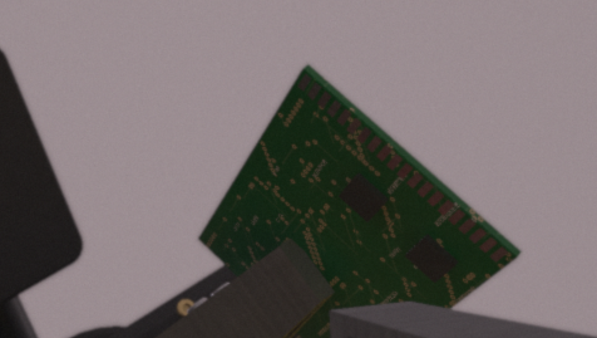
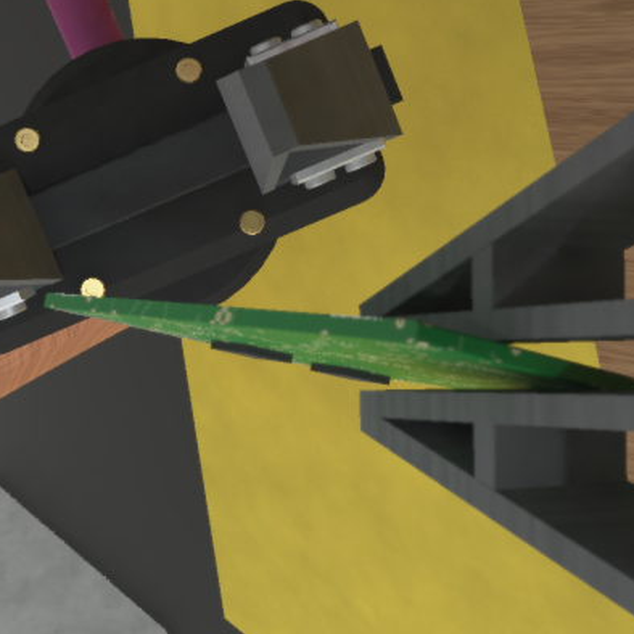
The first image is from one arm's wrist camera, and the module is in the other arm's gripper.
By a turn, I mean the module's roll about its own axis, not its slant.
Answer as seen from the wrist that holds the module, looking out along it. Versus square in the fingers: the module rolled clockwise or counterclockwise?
Clockwise

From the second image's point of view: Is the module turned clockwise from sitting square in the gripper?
Yes
